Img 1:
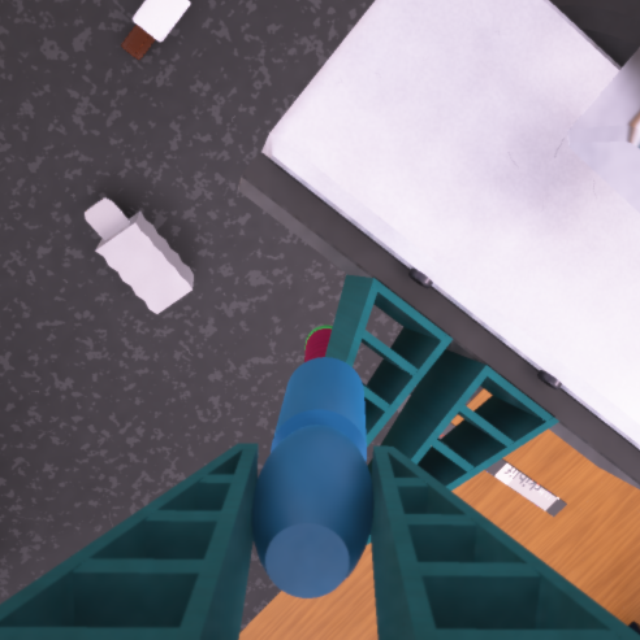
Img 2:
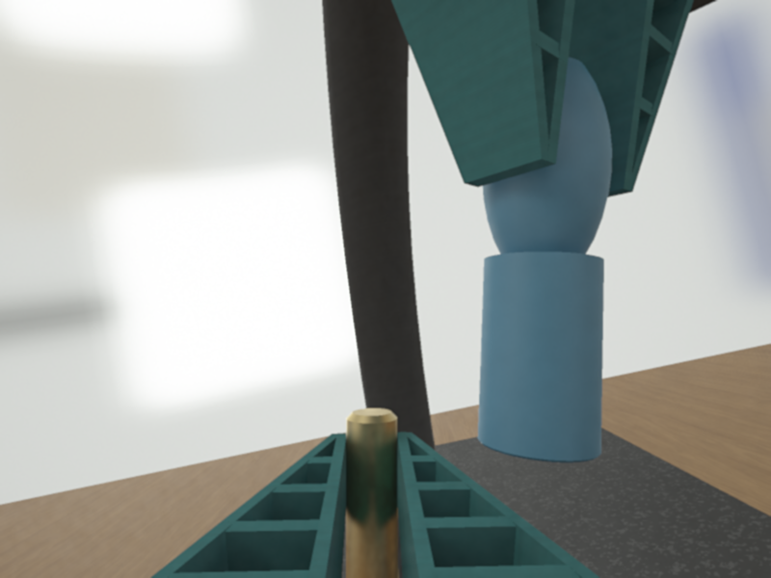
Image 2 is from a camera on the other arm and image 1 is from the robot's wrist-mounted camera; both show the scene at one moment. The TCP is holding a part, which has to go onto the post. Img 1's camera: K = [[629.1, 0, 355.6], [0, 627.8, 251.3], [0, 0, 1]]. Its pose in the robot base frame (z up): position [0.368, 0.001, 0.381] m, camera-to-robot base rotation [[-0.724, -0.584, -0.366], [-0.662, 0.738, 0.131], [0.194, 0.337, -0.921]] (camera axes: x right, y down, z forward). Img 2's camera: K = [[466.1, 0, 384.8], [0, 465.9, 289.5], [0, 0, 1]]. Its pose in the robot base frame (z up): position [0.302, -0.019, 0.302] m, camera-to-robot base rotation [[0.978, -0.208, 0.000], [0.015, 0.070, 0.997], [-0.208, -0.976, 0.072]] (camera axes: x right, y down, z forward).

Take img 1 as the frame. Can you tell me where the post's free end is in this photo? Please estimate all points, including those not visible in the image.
(325, 547)
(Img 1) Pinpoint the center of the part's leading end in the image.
(325, 393)
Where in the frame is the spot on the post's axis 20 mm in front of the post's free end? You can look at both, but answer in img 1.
(324, 631)
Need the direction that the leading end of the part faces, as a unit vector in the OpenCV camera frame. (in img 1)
[-0.01, -0.17, 0.98]
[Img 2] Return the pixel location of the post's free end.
(371, 411)
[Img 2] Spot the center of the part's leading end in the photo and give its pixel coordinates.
(536, 445)
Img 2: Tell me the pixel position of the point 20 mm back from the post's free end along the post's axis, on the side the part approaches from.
(371, 295)
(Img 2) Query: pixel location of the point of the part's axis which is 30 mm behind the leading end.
(543, 198)
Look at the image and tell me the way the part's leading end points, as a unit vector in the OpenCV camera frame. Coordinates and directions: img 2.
[-0.05, 1.00, -0.07]
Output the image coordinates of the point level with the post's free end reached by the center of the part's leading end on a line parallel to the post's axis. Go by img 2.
(537, 449)
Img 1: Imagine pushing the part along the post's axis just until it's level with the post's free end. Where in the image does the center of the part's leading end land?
(325, 392)
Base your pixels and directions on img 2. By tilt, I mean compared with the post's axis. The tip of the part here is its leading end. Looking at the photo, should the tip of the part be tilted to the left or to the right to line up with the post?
To the right.
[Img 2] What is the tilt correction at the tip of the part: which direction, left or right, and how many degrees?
Right, 3.1°
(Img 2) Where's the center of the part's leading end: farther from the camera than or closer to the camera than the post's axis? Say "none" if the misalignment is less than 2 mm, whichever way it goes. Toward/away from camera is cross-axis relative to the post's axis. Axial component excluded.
closer
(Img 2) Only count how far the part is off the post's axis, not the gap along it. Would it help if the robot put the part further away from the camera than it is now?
Yes
